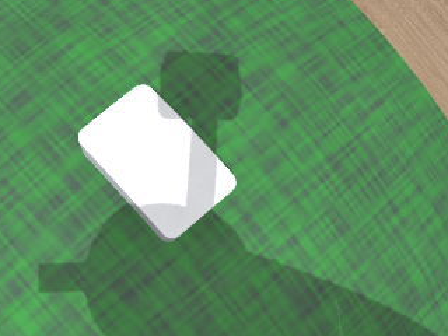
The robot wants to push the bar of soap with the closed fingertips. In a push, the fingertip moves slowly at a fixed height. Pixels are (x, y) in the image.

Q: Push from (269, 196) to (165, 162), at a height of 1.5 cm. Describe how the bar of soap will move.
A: It slides along with almost no turn.
